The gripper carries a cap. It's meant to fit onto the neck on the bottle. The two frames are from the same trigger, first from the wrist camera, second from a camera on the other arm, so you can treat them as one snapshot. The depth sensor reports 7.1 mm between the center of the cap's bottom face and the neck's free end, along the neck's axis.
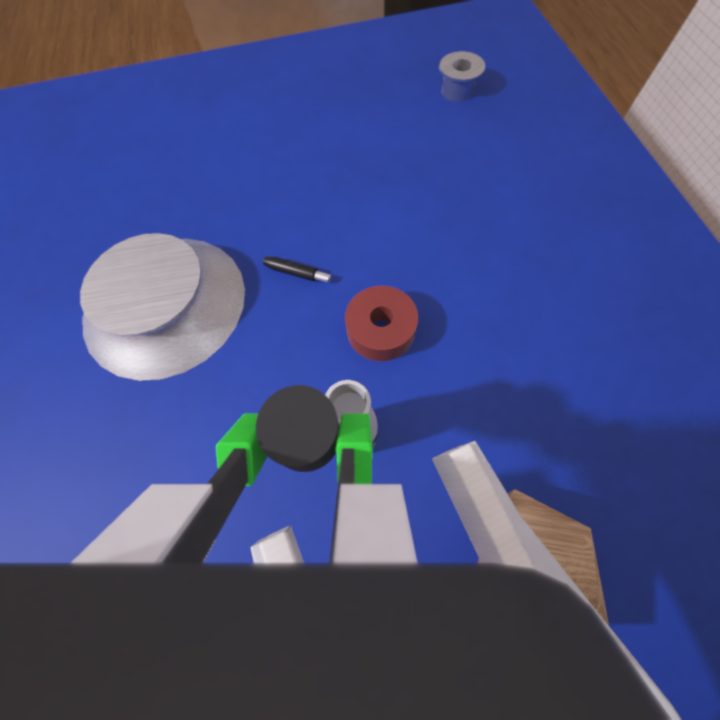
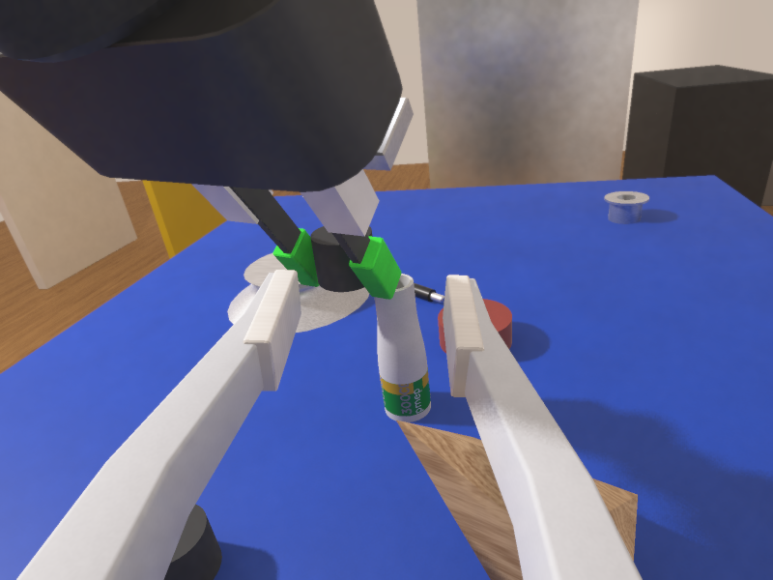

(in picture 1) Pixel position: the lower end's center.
[306, 435]
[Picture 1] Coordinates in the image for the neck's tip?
[347, 402]
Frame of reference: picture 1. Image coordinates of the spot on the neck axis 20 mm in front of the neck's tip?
[342, 386]
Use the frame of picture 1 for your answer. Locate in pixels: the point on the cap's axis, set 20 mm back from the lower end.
[297, 424]
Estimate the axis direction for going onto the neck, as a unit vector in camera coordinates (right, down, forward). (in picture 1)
[0.04, 0.38, 0.93]
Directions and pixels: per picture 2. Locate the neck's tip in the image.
[392, 282]
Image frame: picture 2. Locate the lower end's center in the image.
[347, 278]
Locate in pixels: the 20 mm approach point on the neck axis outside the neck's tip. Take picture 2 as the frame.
[387, 239]
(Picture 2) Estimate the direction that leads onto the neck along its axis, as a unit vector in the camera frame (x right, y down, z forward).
[0.11, 0.88, 0.46]
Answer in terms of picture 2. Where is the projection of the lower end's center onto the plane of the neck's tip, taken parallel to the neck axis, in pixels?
[349, 293]
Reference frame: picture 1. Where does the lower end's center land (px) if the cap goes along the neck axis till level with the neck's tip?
[309, 439]
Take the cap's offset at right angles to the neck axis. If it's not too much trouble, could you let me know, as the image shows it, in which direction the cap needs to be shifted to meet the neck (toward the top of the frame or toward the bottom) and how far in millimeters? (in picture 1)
Toward the top of the frame, 14.3 mm
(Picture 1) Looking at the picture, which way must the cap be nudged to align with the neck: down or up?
Up
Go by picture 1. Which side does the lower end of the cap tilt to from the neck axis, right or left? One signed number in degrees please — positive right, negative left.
-2
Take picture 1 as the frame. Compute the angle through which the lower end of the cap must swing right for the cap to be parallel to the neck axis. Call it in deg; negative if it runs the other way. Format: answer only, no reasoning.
2
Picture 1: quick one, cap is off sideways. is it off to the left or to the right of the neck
to the left
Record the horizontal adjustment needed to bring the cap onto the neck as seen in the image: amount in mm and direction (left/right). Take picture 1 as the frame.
14.0 mm right
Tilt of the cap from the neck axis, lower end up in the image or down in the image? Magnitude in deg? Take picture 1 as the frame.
0°
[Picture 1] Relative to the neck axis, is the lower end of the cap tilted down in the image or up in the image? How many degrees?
0°
